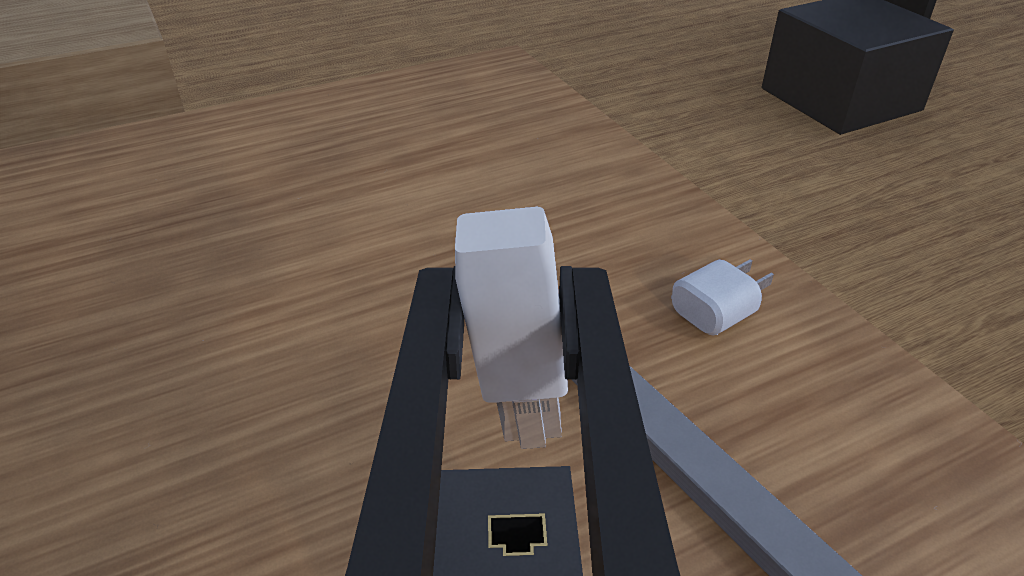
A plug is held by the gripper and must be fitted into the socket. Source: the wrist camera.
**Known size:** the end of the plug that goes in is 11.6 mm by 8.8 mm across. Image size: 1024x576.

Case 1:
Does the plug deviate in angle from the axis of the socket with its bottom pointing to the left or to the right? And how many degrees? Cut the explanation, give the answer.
right, 7°
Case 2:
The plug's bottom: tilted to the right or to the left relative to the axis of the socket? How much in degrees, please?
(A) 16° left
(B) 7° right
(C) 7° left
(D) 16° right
B
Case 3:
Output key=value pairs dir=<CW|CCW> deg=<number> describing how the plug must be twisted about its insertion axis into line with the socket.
dir=CCW deg=2
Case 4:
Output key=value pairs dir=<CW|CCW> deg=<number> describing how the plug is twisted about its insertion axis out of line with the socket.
dir=CW deg=2
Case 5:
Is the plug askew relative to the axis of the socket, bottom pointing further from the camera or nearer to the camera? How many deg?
further, 2°
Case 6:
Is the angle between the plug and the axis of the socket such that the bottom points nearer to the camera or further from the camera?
further
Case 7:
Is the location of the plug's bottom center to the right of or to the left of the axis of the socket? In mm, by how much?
right, 3.1 mm
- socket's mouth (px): [517, 530]
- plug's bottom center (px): [532, 426]
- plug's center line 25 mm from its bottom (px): [519, 342]
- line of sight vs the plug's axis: 38°
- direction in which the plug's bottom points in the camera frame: [0.12, 0.73, 0.67]
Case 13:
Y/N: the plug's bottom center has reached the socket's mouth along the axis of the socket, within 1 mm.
no
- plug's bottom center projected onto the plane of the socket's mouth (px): [530, 530]
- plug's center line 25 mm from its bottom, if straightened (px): [535, 338]
